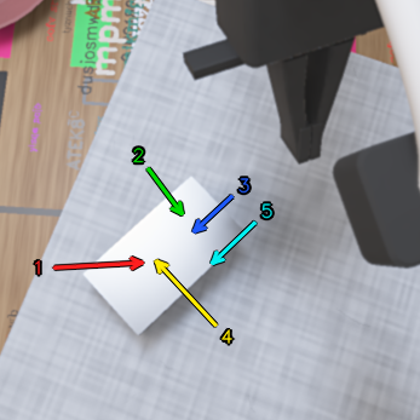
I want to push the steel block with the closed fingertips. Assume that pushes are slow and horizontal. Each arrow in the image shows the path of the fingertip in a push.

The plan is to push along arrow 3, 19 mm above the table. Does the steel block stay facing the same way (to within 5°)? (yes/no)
yes
